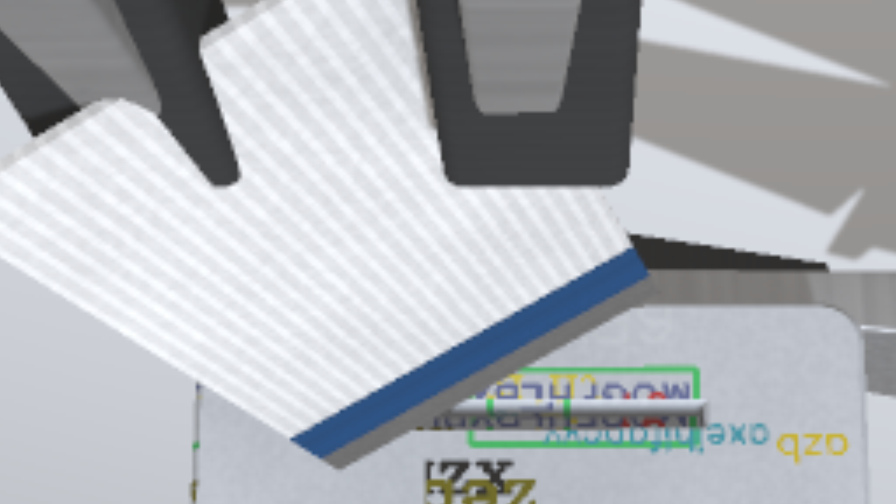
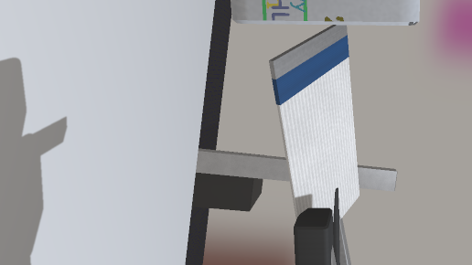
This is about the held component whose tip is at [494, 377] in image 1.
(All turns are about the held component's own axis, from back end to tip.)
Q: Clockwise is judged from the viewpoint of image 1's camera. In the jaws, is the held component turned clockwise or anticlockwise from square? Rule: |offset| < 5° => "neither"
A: Anticlockwise
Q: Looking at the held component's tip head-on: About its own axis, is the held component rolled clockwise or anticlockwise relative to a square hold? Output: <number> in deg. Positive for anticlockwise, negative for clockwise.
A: -26
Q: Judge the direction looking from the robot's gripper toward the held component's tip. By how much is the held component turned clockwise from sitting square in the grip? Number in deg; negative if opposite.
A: -26
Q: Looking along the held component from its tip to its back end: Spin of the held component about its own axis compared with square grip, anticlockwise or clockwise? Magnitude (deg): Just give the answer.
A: 26° clockwise
